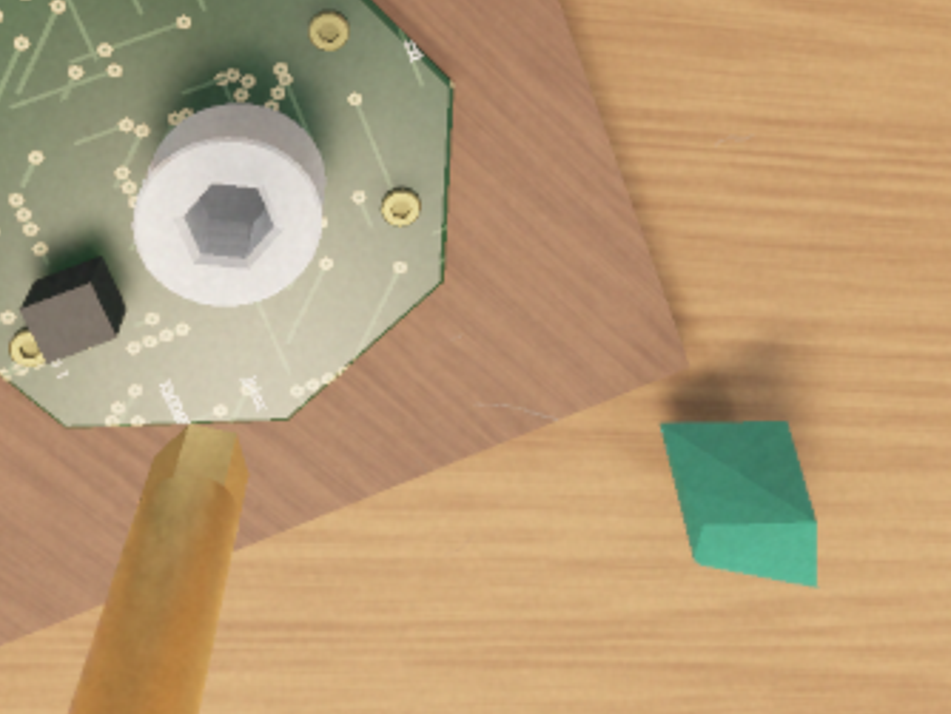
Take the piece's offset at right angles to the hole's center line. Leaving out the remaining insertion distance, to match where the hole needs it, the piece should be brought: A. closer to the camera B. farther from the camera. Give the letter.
A
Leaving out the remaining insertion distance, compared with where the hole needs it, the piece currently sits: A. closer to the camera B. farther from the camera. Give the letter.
B
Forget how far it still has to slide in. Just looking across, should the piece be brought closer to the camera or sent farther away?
closer
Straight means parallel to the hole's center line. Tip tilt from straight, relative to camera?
2.7° away from the camera.
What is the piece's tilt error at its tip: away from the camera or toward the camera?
The tip is off by 2.7° away from the camera.
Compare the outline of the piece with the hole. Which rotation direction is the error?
Clockwise
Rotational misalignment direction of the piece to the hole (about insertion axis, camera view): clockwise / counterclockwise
clockwise
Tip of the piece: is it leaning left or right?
Right.
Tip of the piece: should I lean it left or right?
Left.
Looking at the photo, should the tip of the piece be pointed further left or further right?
It should be pointed further left.
